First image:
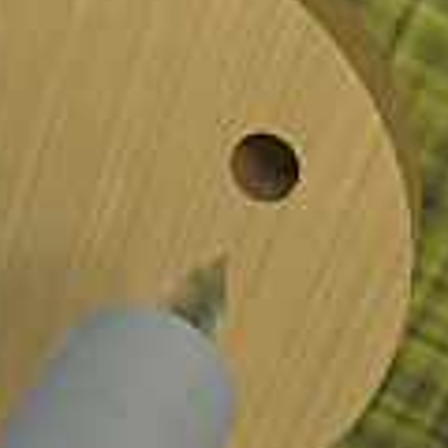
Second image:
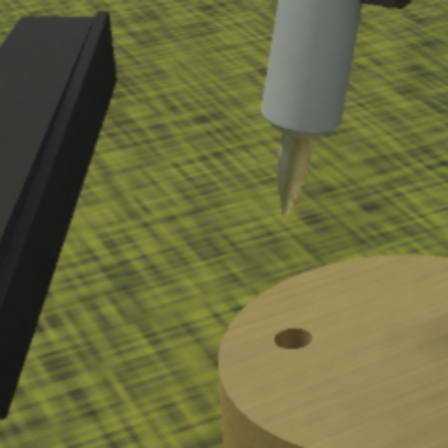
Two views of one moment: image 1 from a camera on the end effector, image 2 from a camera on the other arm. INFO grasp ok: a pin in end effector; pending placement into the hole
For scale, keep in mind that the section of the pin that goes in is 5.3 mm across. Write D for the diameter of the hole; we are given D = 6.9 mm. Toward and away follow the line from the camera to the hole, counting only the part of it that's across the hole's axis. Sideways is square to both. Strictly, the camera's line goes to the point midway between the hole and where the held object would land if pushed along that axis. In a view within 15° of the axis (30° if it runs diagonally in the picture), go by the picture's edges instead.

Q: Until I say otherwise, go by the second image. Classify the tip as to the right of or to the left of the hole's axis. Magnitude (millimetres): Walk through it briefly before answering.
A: Tip at (284, 216), hole at (293, 338)
Gap along the axis ≈ 25.2 mm
Pushed straight in, it lands at (290, 340)
Its miss has a component of 2.5 px to the left
Scale that way ≈ 5.6 px/mm
Offset = 2.5 / 5.6 = 0.4 mm
=> left, 0.4 mm
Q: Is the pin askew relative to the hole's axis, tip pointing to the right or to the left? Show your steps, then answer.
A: Tip at (284, 216)
30 mm back along its center line: (311, 54)
If it were straight, that would be at (276, 55)
The difference has a component of 35.3 px to the right
At about 6.07 px/mm, that's 35.3 / 6.07 = 5.8 mm
Its tail end leans asin(5.8 / 30) = 11° that way, so its tip points to the left
=> left
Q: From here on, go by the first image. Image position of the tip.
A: (221, 256)
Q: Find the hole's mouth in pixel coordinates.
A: (264, 168)
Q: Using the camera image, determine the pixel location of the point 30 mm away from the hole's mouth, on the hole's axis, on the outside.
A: (212, 287)
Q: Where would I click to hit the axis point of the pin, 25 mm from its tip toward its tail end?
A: (121, 430)
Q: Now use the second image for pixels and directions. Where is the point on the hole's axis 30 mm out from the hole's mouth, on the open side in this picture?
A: (285, 189)
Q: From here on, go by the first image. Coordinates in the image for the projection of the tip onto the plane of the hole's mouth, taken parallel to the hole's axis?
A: (263, 160)
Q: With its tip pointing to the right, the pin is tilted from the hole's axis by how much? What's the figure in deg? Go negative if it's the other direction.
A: 3
